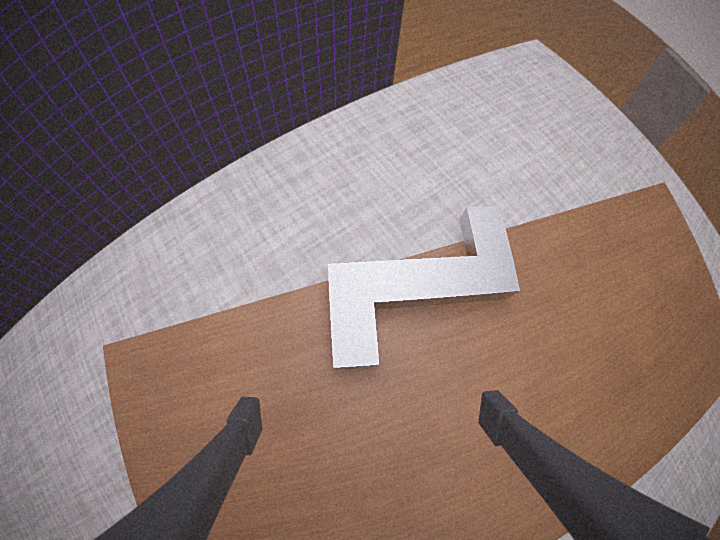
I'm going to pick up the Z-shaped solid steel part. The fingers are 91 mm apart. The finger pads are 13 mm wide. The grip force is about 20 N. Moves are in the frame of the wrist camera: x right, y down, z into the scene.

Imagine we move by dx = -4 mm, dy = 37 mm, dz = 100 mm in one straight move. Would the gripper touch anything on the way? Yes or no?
Yes

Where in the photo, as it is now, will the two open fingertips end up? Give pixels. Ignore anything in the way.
(297, 406) and (425, 404)

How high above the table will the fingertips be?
-3 mm

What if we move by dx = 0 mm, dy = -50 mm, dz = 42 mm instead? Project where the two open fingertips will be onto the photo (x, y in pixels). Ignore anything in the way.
(279, 288) and (457, 286)

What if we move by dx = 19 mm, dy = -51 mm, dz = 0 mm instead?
(303, 292) and (527, 288)

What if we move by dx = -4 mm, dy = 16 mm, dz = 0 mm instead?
(255, 447) and (467, 442)

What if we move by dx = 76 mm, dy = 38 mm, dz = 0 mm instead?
(440, 489) and (601, 454)
